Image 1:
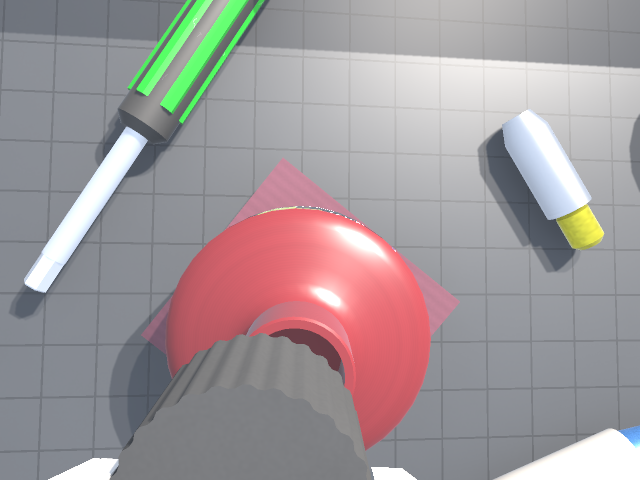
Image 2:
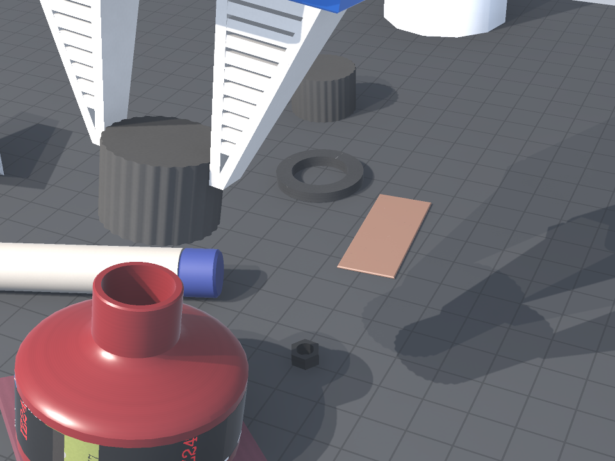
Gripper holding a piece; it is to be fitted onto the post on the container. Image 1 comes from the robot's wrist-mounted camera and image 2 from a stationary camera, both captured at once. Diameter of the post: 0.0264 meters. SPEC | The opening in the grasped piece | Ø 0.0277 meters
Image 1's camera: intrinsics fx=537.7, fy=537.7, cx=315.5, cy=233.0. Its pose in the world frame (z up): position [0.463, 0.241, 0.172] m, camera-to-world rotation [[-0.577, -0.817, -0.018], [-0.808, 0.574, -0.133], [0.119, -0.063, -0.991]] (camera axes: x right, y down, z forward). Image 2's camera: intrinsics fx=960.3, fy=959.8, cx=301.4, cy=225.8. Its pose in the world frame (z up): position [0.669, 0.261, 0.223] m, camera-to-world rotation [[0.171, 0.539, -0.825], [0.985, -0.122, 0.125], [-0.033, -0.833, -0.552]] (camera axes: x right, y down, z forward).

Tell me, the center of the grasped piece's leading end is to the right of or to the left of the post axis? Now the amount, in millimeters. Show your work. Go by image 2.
Leading end at (159, 215), post at (138, 284)
Gap along the axis ≈ 24.7 mm
Pushed straight on, it lands at (154, 289)
Its miss has a component of 16.2 px to the right
Scale that way ≈ 3.47 px/mm
Offset = 16.2 / 3.47 = 4.7 mm
Answer: 4.7 mm right

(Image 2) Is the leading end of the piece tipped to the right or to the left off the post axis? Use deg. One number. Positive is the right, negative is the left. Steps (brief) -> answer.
Leading end at (159, 215)
20 mm back along its center line: (163, 150)
If it were straight, that would be at (164, 151)
The difference has a component of 0.4 px to the left
At about 3.76 px/mm, that's 0.4 / 3.76 = 0.1 mm
Its tail end leans asin(0.1 / 20) = 0° that way
Answer: 0

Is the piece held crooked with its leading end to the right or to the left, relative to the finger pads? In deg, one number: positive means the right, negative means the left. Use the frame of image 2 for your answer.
1

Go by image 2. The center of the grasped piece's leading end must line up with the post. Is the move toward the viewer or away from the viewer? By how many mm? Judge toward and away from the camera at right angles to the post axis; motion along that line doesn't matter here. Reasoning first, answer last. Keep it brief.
Image 2: leading end at (159, 215), post at (138, 284)
Image 1: leading end at (258, 431), post at (294, 378)
Let g be the gap along the axis, d the offset away from image 2's camera, and s the offset to the right in image 2
s ≈ 4.7 mm
In image 2 it looks 19.4 mm out along the axis: 0.84 g + 0.55 d - 0.01 s = 19.4
In image 1 it looks -5.2 mm across the axis (right is positive): 0.6 d - 0.8 s = -5.2
Solving: g = 24.7 mm, d = -2.4 mm
Answer: 2.4 mm away

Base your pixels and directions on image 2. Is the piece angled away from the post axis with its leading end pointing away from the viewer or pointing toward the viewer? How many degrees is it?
1° toward
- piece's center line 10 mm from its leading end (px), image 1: (251, 462)
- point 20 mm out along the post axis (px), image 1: (290, 417)
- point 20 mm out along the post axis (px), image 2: (142, 225)
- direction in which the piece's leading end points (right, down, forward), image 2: [-0.12, 0.87, 0.47]
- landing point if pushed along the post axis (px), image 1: (269, 380)

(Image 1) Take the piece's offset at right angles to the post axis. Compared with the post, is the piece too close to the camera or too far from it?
Too far

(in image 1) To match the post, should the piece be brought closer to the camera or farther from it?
Closer
